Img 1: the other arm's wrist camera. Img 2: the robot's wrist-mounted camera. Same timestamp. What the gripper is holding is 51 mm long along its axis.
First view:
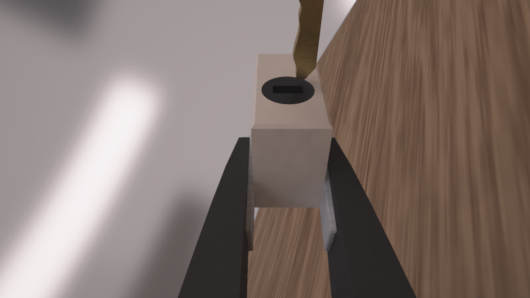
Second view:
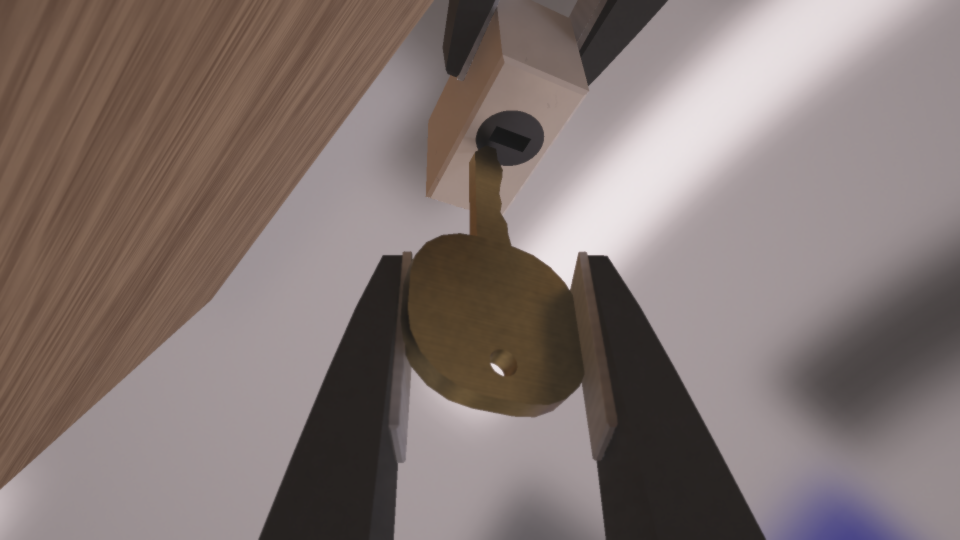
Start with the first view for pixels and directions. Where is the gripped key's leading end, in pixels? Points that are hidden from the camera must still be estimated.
[300, 76]
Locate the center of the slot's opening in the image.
[287, 89]
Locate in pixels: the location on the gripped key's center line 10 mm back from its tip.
[303, 35]
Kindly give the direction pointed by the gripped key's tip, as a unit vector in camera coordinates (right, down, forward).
[-0.02, 0.75, 0.66]
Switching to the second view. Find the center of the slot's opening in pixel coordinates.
[509, 139]
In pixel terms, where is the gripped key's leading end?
[488, 152]
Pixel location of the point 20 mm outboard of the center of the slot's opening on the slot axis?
[518, 217]
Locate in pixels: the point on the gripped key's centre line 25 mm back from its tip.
[492, 255]
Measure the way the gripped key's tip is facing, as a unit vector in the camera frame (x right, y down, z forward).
[-0.02, -0.76, 0.65]
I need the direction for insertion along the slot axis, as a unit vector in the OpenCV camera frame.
[-0.04, -0.77, 0.64]
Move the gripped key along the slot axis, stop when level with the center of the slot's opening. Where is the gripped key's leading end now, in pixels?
[487, 146]
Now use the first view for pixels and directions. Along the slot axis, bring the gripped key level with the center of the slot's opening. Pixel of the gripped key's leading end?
[299, 82]
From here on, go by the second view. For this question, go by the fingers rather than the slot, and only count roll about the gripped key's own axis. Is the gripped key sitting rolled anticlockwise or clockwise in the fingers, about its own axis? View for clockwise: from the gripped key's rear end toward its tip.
Clockwise
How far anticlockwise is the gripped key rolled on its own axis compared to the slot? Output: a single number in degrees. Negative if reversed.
+1
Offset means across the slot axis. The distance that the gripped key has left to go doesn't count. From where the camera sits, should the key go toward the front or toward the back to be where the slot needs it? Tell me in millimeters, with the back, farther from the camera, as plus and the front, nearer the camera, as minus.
-1.2 mm
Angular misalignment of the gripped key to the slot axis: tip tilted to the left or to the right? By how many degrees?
1 degree right
